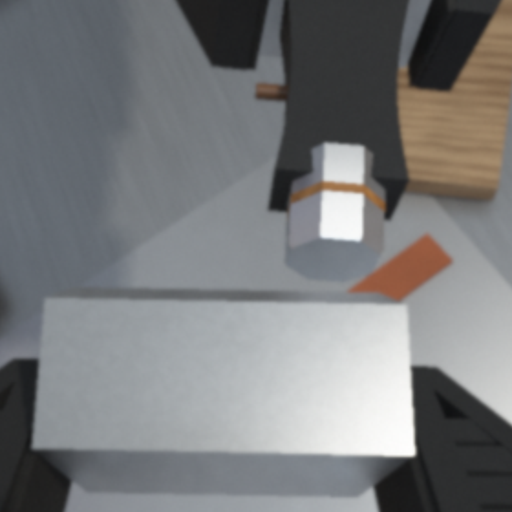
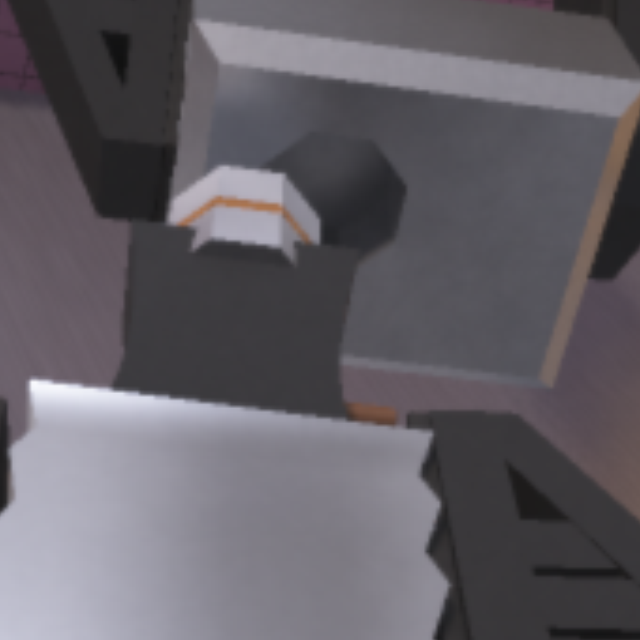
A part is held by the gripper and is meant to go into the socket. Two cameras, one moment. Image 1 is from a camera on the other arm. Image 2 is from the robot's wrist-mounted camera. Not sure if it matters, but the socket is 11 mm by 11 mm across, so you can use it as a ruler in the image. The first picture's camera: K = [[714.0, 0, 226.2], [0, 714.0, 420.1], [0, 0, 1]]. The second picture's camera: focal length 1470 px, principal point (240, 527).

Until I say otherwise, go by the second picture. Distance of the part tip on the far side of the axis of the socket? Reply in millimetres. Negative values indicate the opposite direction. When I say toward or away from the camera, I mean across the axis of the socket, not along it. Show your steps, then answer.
The second picture: tip at (243, 234), socket at (328, 206)
The first picture: tip at (332, 261), socket at (272, 328)
Let g be the gap along the axis, d the offset away from the second picture's camera, and s the offset to the right in the second picture
s ≈ -6.3 mm
In the second picture it looks 1.0 mm out along the axis: 0.43 g + 0.9 d + 0.06 s = 1.0
In the first picture it looks 7.3 mm out along the axis: 0.93 g - 0.35 d + 0.11 s = 7.3
Solving: g = 7.8 mm, d = -2.2 mm
Answer: -2.2
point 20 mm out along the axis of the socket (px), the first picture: (272, 164)
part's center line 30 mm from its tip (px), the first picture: (341, 36)
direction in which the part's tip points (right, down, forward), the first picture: [-0.07, 0.96, -0.26]
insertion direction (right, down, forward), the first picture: [-0.02, 0.97, -0.24]
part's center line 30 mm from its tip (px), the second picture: (218, 491)
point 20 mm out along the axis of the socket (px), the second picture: (348, 342)
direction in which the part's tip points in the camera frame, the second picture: [0.04, -0.61, 0.79]
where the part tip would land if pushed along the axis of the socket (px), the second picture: (241, 187)
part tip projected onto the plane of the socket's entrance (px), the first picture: (334, 327)
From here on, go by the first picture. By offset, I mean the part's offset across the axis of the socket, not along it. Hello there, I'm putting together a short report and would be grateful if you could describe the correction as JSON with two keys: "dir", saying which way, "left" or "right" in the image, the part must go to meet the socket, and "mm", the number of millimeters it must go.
{"dir": "left", "mm": 6.6}
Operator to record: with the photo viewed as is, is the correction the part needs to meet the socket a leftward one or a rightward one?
Leftward
